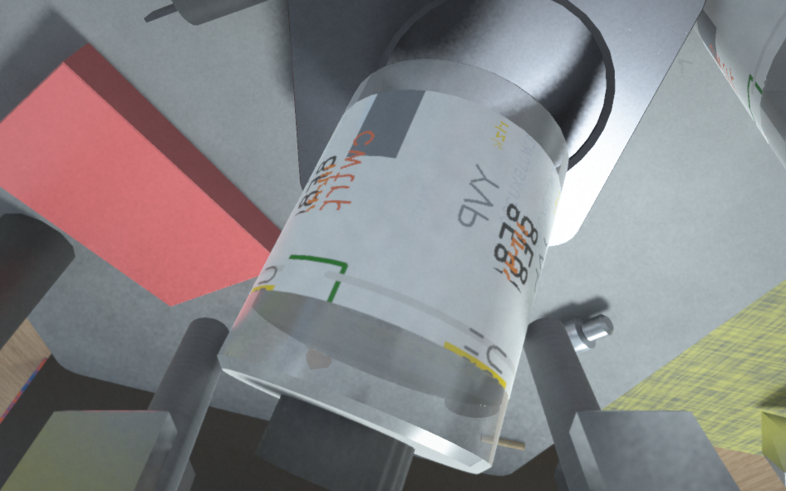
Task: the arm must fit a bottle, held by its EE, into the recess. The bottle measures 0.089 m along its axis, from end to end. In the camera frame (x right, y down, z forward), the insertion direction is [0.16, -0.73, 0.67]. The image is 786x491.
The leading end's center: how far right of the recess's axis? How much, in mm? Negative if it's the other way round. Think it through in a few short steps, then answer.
Leading end at (454, 144), recess at (487, 109)
Gap along the axis ≈ 20.8 mm
Pushed straight in, it lands at (459, 105)
Its miss has a component of 28.9 px left
Scale that way ≈ 3.31 px/mm
Offset = 28.9 / 3.31 = 8.7 mm
Answer: -8.7
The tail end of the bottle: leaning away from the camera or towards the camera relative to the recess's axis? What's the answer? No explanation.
away
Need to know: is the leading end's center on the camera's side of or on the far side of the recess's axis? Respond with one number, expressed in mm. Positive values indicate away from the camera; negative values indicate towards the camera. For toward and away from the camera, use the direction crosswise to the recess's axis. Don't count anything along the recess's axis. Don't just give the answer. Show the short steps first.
Leading end at (454, 144), recess at (487, 109)
Gap along the axis ≈ 20.8 mm
Pushed straight in, it lands at (459, 105)
Its miss has a component of 3.4 px towards the camera
Scale that way ≈ 2.95 px/mm
Offset = 3.4 / 2.95 = 1.2 mm
Answer: -1.2
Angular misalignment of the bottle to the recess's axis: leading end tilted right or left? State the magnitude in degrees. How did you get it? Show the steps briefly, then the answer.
Leading end at (454, 144)
50 mm back along its center line: (391, 306)
If it were straight, that would be at (438, 285)
The difference has a component of 49.3 px left
At about 4.51 px/mm, that's 49.3 / 4.51 = 10.9 mm
Its tail end leans asin(10.9 / 50) = 13° that way, so its leading end points right
Answer: 13° right
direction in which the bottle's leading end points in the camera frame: [0.35, -0.85, 0.39]
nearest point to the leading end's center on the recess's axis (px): (486, 149)
